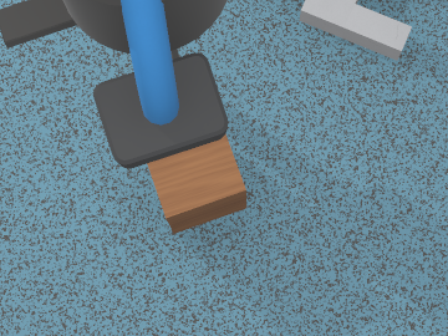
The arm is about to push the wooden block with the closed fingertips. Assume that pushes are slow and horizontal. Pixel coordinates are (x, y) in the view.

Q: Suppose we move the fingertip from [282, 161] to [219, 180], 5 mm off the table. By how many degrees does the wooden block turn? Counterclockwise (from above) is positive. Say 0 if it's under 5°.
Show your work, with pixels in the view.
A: In the view, it goes mostly left.
The center of mass is at [196, 178]. Projected to the push's height, it's at [198, 185].
The push's line passes through the center of mass.
Pushing left, through the center of mass, slides it with almost no turn.
Answer: 0
